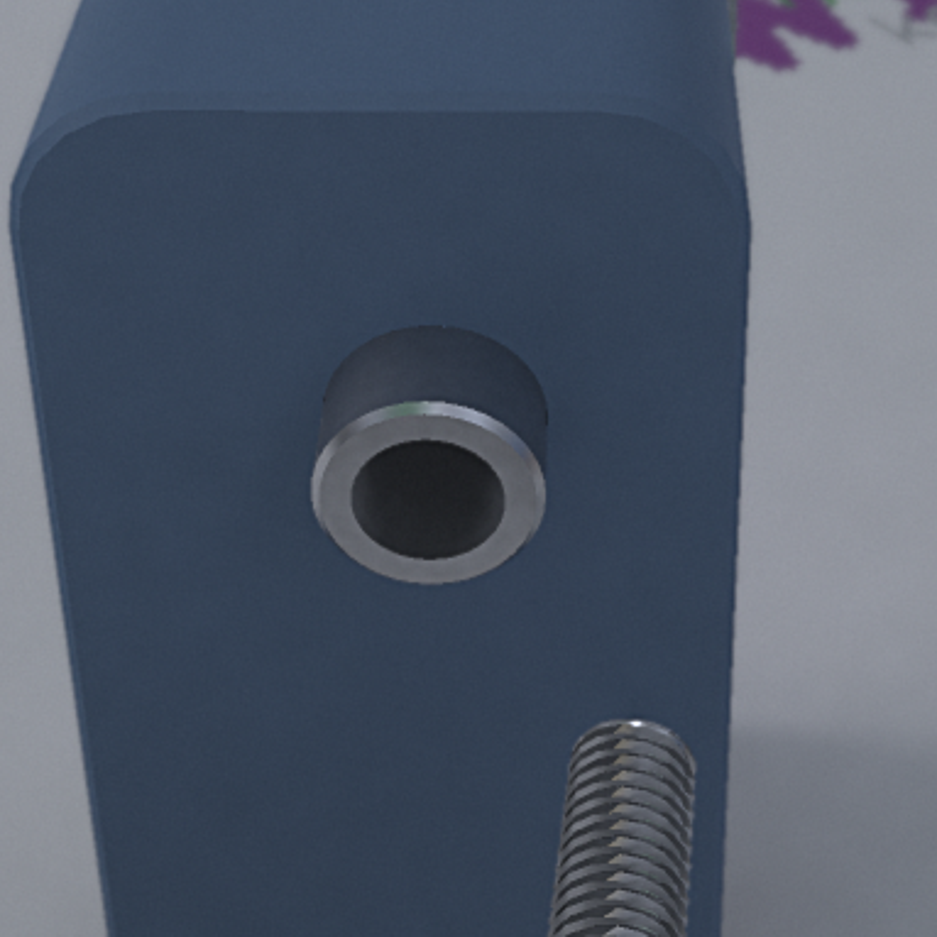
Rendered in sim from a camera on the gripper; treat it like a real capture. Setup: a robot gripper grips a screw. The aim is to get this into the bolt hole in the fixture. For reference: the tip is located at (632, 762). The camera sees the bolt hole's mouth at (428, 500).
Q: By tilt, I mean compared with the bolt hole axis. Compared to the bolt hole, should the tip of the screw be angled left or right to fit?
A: Left.

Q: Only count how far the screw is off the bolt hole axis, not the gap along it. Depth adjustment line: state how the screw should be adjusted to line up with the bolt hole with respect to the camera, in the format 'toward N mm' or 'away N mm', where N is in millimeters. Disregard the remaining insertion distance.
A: toward 9 mm

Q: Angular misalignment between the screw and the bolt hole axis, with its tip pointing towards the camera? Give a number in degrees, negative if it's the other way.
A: 0

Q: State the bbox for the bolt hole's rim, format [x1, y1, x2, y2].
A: [350, 440, 504, 559]

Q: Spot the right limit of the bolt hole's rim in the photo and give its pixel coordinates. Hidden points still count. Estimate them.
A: (505, 502)

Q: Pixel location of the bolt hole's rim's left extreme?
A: (350, 498)

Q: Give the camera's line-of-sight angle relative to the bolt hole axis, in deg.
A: 40

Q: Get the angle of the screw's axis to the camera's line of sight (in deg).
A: 46

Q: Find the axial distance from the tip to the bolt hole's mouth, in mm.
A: 7

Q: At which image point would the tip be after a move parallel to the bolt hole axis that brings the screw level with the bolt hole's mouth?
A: (630, 650)

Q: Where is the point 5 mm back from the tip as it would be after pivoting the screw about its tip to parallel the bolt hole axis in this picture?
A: (634, 846)
